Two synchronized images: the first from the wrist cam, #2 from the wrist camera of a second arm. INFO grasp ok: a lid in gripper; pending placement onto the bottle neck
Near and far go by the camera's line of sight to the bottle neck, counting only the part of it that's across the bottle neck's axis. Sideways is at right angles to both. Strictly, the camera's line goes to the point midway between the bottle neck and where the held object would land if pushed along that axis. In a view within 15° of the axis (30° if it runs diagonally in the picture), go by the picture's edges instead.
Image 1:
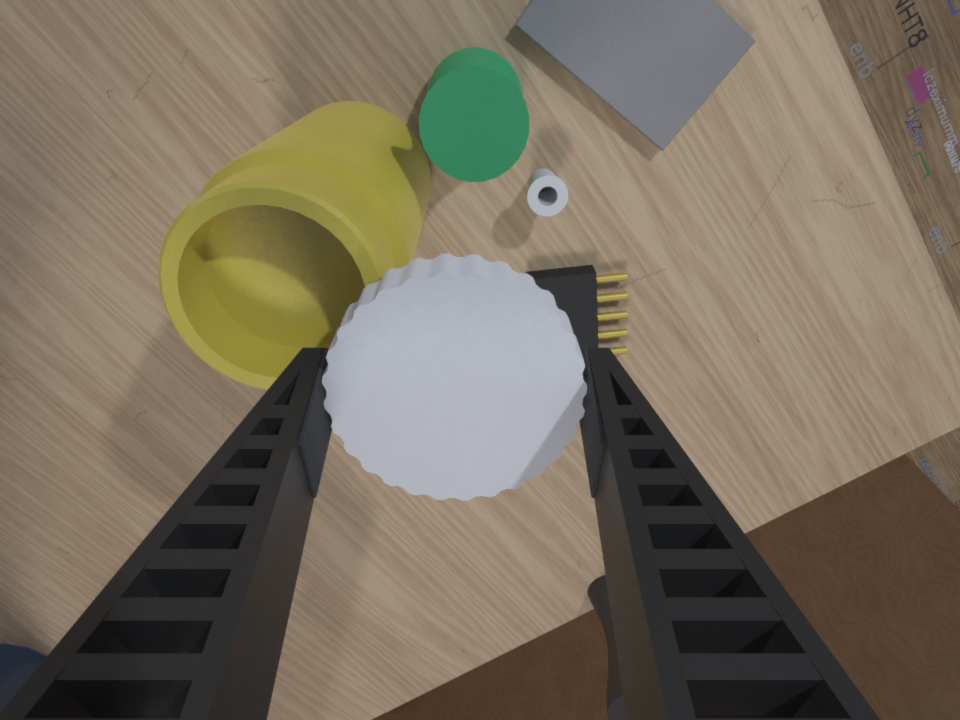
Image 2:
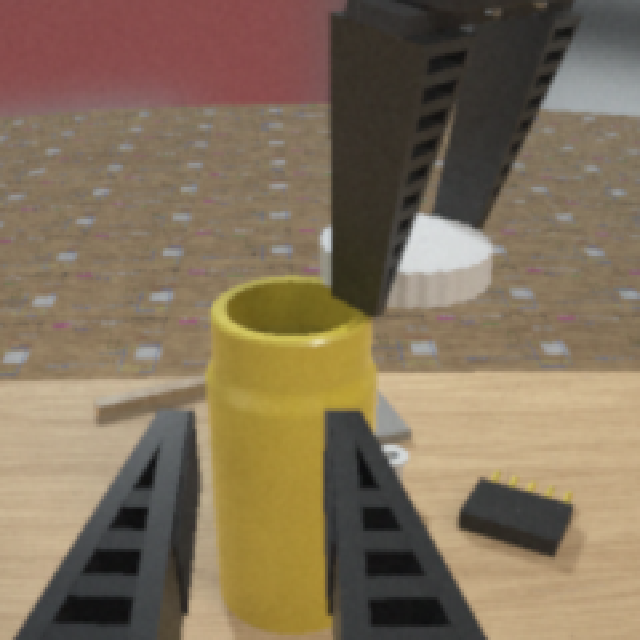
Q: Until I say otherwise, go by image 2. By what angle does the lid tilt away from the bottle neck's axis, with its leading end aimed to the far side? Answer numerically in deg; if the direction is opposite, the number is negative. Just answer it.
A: -1
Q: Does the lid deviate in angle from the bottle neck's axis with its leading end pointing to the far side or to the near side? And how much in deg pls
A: 1 degree to the near side
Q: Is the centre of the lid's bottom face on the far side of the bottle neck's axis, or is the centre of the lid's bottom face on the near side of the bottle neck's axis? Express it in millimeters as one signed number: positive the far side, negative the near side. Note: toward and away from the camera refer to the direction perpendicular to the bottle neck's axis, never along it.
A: +24.3
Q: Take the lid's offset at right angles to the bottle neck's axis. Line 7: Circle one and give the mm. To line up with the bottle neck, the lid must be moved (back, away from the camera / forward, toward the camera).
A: Forward, toward the camera, 24.3 mm
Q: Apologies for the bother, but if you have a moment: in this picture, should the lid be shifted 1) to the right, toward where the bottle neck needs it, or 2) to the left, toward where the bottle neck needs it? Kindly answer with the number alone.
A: 2
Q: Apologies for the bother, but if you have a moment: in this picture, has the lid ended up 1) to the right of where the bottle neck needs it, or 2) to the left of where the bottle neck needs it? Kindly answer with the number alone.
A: 1
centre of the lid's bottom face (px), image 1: [456, 371]
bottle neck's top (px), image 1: [273, 297]
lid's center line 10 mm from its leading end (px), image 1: [455, 394]
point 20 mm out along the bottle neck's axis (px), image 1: [243, 338]
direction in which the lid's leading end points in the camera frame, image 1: [-0.01, -0.47, 0.89]
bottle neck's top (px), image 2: [291, 306]
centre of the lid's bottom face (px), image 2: [404, 273]
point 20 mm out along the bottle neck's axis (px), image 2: [291, 244]
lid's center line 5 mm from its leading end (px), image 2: [405, 258]
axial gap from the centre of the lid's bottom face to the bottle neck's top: 1.9 mm
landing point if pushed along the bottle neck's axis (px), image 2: [404, 278]
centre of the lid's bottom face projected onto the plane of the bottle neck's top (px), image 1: [456, 367]
